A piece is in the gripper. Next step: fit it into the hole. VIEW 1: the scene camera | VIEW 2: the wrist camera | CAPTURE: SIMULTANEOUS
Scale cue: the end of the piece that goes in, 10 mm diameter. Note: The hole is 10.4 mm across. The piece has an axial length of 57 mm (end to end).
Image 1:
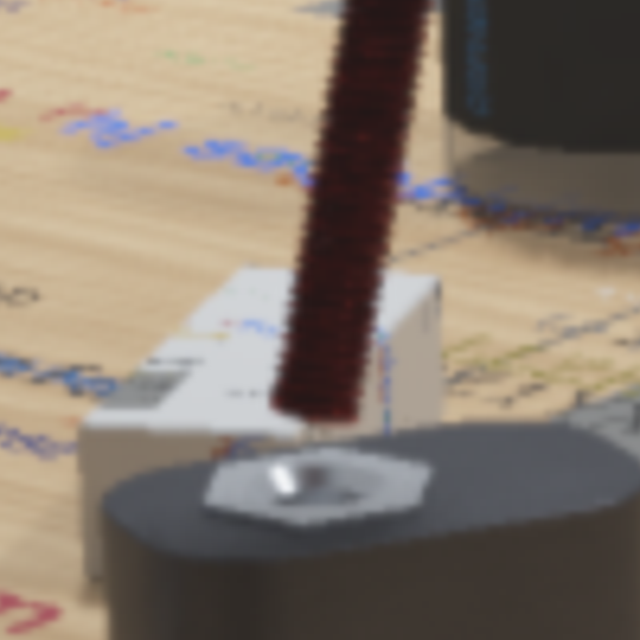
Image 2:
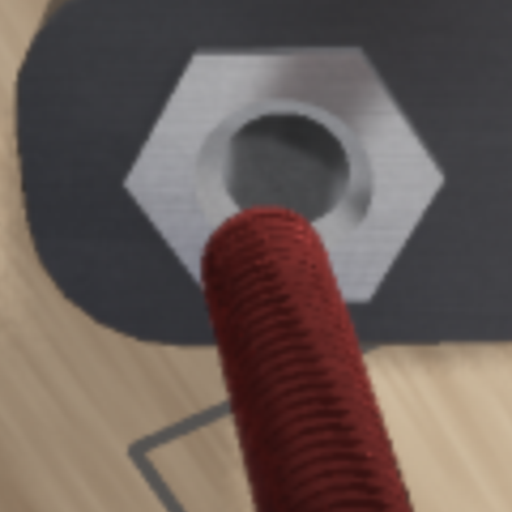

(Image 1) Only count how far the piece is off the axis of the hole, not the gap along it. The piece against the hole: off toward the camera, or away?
toward the camera
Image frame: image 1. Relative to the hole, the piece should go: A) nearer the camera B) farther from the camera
B
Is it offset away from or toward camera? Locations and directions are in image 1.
Toward
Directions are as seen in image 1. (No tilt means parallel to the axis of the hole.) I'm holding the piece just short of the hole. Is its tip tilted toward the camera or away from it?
Toward the camera.
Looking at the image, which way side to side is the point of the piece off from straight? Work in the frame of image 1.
Left
